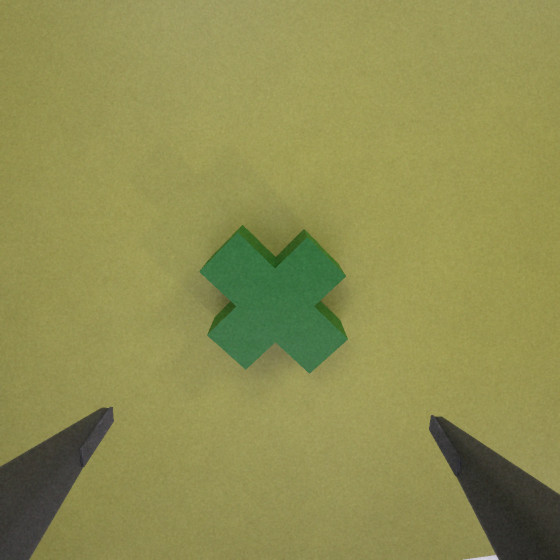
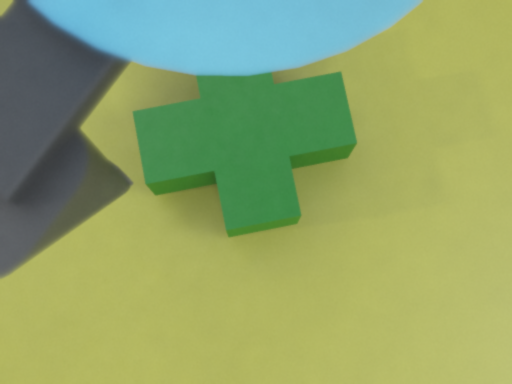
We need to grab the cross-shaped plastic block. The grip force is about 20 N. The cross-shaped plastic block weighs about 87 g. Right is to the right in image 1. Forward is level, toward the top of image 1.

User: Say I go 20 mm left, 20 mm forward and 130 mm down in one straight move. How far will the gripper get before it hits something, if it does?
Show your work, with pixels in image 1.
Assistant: Path of the gripper's tip: (272, 418) to (240, 255)
Height above the table: 126 mm to -4 mm
After 101 mm, a finger hits the cross-shaped plastic block at (334, 275).
Answer: About 101 mm
